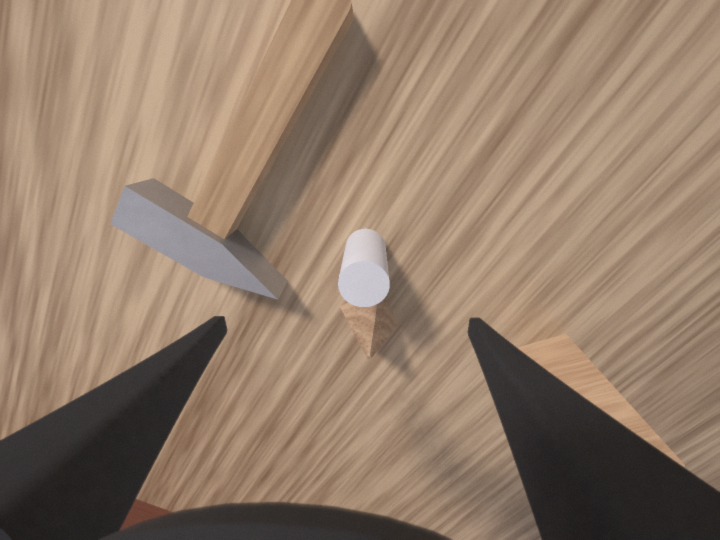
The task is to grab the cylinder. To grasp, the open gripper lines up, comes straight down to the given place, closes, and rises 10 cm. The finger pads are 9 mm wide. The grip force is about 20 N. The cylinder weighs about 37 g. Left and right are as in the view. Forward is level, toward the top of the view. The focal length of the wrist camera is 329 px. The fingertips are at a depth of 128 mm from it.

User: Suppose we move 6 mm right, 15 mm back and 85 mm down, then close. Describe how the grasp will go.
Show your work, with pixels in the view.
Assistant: Open fingertips: [292, 268] and [439, 269]
Their height above the table: 37 mm
Way in: clear.
The fingers overlap it by 23 mm from their tips.
Width at the pads: 29 mm
Once gripped, the pads press on it head-on.
Weight: about 37 g
Center of mass: [364, 264], 1 mm horizontally from the middle of where it's gripped
The pads can hold that.
Answer: It's held firmly, and lifts cleanly.

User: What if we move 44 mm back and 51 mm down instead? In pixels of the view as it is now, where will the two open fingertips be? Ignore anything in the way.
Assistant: [273, 336] and [434, 338]

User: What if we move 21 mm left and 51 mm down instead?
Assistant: [225, 269] and [401, 269]

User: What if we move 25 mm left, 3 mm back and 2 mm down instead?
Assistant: [167, 326] and [400, 327]

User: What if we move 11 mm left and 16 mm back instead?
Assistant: [206, 356] and [434, 358]

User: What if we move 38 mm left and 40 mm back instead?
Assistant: [157, 396] and [368, 400]

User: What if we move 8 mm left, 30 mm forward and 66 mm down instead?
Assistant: [251, 207] and [427, 206]

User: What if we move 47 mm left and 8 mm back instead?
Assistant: [116, 337] and [347, 339]

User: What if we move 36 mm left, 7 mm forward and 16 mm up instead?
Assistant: [101, 330] and [375, 332]
